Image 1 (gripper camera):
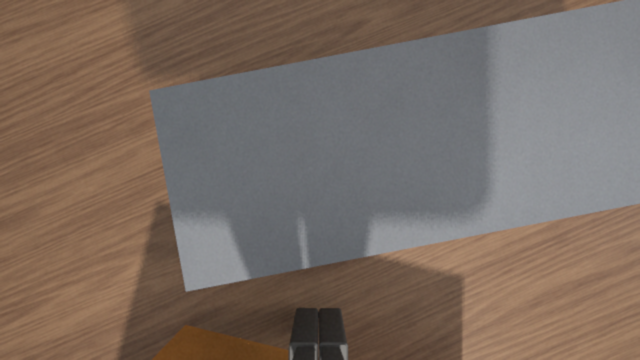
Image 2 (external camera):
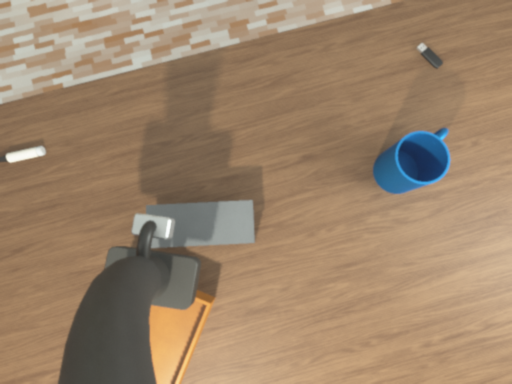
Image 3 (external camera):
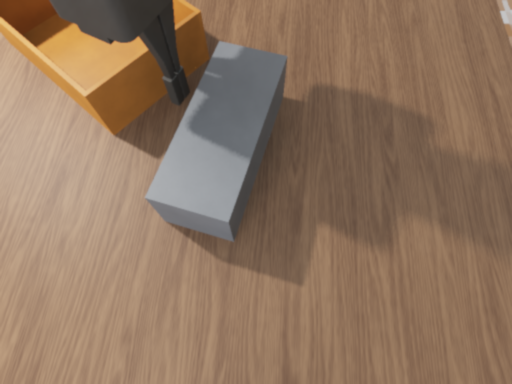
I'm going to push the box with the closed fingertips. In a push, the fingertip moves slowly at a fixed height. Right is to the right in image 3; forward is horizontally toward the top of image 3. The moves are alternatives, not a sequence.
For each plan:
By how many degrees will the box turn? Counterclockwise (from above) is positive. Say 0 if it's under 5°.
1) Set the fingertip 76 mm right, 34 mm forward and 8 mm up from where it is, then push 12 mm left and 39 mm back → 0
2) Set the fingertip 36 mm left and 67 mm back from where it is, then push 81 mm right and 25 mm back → 25
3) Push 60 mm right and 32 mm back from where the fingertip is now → -23
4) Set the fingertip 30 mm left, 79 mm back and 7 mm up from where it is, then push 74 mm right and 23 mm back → 26
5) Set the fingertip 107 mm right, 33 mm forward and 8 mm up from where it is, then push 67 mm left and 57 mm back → 15
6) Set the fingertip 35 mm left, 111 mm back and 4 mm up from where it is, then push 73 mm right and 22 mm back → 25
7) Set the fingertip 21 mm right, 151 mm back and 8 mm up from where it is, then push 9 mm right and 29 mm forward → 0
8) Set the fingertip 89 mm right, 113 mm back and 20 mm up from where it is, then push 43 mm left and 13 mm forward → -15
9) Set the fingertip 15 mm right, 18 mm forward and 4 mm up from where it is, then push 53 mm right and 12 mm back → -19
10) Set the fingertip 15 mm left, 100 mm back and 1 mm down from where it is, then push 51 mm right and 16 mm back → 23
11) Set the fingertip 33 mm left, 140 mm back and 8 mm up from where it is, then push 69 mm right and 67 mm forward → 16
